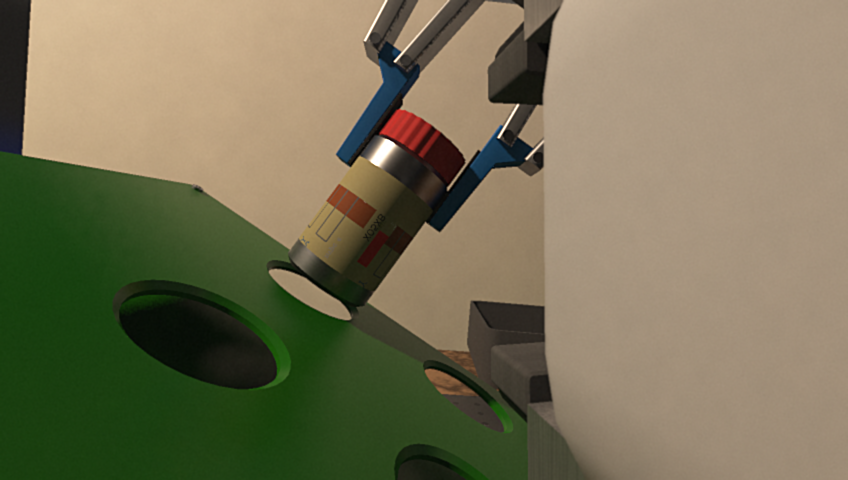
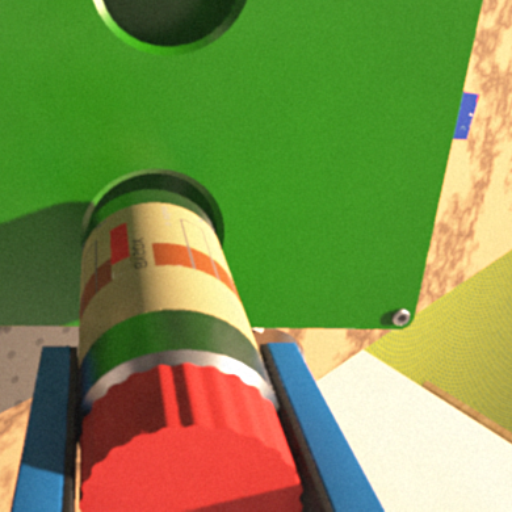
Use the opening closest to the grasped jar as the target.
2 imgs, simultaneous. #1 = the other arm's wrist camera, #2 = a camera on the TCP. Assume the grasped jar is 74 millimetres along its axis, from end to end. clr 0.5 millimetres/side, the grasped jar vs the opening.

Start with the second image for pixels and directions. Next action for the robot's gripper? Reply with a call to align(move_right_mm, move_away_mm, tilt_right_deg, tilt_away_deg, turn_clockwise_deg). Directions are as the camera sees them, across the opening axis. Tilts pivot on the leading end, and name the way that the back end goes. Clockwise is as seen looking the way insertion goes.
align(1.9, 0.5, 4, -5, 0)
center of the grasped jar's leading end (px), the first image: [324, 282]
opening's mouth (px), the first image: [314, 289]
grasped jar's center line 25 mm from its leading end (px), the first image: [360, 233]
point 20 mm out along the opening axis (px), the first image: [340, 248]
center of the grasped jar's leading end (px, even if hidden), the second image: [148, 244]
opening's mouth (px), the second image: [152, 236]
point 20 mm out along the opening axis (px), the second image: [164, 272]
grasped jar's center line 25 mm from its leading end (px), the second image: [157, 302]
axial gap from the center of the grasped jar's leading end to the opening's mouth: 4.6 mm
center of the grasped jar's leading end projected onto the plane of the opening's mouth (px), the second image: [146, 237]
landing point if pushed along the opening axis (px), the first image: [318, 291]
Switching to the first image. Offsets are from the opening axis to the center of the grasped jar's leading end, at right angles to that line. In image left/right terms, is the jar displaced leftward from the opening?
No
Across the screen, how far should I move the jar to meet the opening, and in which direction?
2.0 mm to the left
